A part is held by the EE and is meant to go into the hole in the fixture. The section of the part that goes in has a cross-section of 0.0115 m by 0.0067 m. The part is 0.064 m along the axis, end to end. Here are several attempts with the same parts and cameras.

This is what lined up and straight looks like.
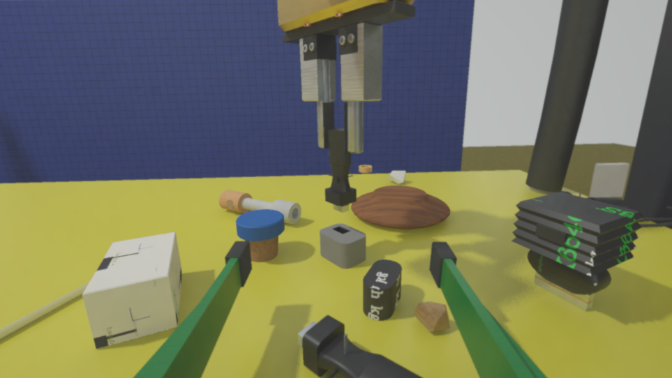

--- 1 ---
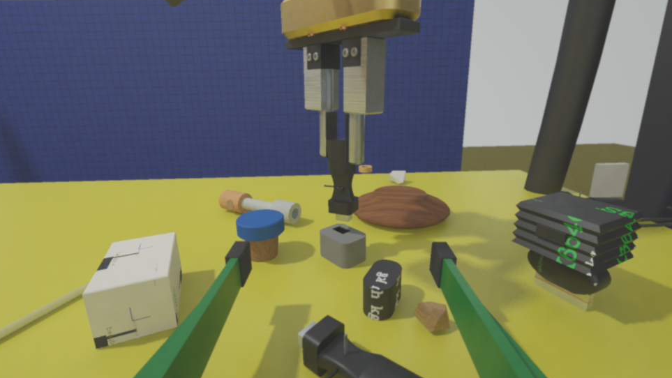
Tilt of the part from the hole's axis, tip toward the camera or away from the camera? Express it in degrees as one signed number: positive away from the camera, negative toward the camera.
-2
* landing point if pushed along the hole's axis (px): (344, 231)

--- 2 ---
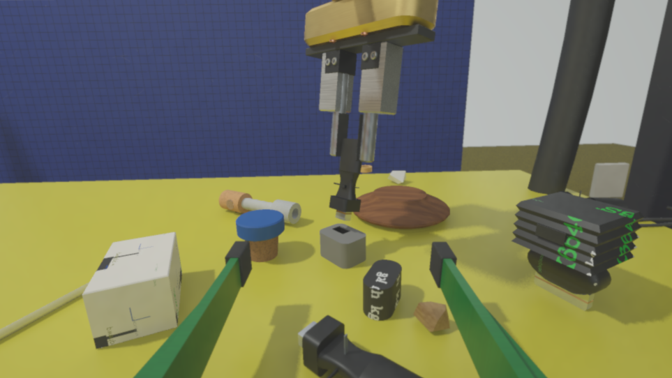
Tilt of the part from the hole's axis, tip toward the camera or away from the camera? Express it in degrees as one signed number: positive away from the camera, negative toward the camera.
-12
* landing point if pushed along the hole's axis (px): (343, 230)
